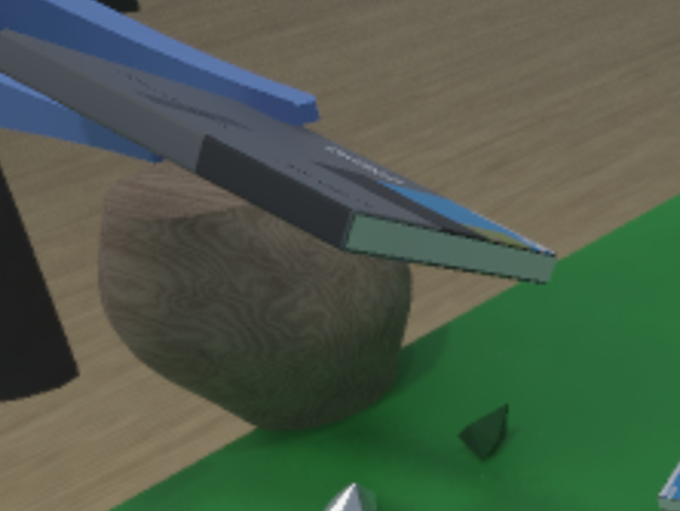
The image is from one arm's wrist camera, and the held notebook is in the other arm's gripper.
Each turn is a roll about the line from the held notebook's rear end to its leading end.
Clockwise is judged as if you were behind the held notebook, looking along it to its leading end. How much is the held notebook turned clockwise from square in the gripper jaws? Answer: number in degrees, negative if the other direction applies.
-27
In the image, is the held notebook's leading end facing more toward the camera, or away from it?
Toward
